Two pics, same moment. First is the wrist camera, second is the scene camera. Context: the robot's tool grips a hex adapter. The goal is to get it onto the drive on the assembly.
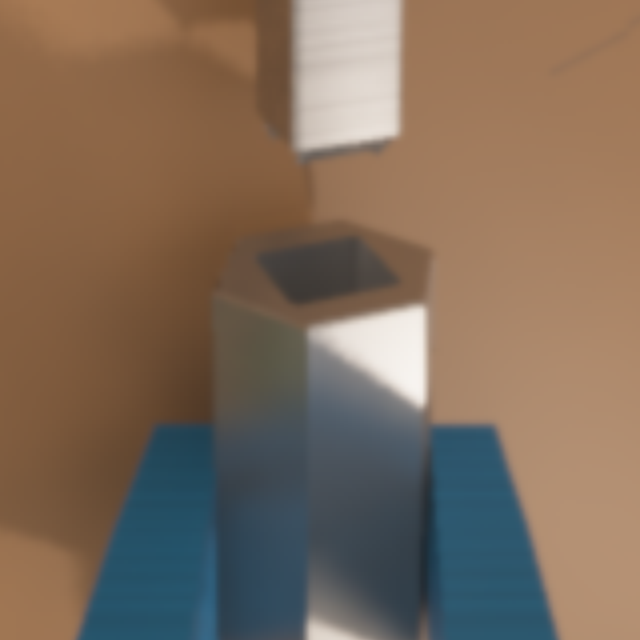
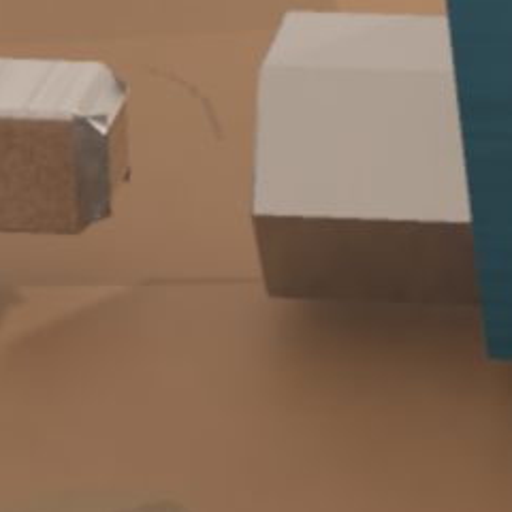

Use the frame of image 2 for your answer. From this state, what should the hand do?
It's lined up and straight, so guide it straight on.
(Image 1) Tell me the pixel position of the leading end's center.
(326, 269)
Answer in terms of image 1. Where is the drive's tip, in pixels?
(327, 143)
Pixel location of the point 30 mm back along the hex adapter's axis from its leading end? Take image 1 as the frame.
(325, 587)
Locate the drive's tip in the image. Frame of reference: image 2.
(118, 148)
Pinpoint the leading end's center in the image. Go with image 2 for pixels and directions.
(274, 152)
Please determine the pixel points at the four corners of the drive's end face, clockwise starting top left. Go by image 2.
(128, 76), (132, 176), (108, 223), (103, 119)
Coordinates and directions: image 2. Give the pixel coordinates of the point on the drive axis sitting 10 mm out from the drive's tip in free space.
(259, 154)
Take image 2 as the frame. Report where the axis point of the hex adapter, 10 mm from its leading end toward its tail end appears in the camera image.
(416, 157)
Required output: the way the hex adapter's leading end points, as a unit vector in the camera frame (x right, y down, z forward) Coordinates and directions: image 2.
[-1.00, -0.03, 0.07]
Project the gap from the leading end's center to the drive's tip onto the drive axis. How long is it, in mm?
11 mm
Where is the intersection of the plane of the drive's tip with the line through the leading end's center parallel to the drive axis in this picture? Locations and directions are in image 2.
(118, 146)
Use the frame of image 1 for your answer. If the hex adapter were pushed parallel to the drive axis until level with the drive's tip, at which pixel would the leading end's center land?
(327, 144)
